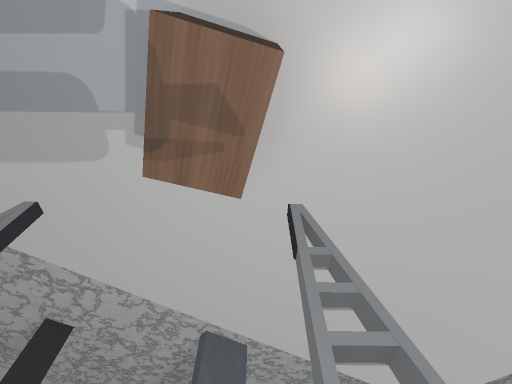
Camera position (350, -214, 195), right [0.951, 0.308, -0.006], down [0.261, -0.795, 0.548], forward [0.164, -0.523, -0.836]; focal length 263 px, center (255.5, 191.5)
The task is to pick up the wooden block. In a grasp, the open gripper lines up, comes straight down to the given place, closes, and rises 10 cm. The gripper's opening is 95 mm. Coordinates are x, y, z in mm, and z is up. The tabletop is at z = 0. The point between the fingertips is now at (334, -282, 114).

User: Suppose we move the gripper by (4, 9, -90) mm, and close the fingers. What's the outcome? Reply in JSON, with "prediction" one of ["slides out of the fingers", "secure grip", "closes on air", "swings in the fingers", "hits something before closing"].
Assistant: {"prediction": "secure grip"}

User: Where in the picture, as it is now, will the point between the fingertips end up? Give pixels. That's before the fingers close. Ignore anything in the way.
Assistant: (212, 117)

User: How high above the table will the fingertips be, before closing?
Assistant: 24 mm
